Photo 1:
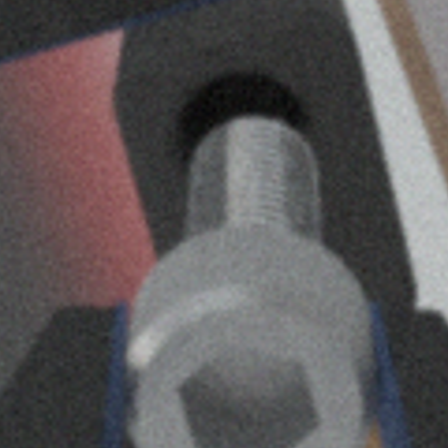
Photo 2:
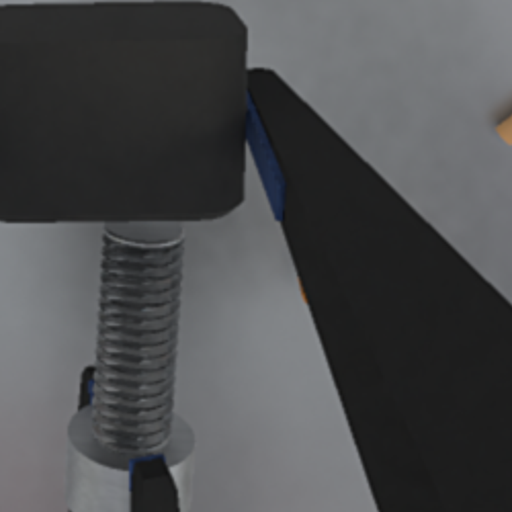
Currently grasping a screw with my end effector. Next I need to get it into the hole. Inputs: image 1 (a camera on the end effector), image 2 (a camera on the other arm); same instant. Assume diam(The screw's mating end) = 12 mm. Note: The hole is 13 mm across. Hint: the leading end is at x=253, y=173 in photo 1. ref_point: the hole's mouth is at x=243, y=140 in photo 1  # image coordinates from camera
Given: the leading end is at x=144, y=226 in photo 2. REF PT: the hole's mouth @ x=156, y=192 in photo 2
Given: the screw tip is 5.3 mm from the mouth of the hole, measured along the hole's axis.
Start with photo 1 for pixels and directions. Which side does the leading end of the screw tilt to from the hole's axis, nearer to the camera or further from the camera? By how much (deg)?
Nearer, 4.3°
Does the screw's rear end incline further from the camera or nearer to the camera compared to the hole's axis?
Further
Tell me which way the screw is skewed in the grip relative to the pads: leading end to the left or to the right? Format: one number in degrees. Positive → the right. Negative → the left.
+2.0
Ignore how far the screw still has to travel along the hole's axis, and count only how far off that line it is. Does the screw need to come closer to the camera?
Yes.
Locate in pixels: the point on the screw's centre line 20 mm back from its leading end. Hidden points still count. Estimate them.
x=251, y=268
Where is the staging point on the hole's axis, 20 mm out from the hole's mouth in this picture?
x=248, y=211
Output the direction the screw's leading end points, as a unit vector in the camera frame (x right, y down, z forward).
[0.08, -0.40, 0.91]
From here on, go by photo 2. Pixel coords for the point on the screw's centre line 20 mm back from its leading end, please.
x=135, y=359
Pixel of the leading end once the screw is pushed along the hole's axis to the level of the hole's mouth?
x=143, y=191
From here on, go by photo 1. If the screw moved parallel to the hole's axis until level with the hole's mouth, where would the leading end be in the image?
x=252, y=155
